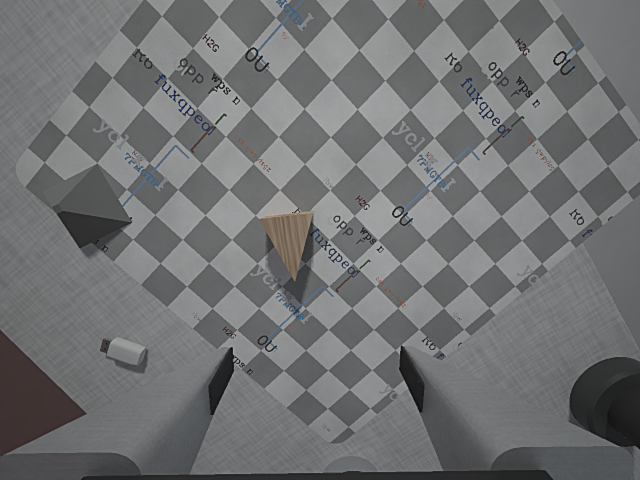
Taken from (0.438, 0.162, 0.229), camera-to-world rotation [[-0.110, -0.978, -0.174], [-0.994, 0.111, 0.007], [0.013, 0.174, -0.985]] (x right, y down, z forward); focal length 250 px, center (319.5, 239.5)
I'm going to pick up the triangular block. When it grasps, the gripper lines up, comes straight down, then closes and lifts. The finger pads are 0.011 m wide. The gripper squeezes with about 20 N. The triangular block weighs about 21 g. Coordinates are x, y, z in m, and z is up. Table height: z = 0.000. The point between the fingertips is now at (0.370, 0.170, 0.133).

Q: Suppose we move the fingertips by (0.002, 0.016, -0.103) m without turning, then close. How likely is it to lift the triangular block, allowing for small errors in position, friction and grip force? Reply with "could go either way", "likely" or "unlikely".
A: unlikely
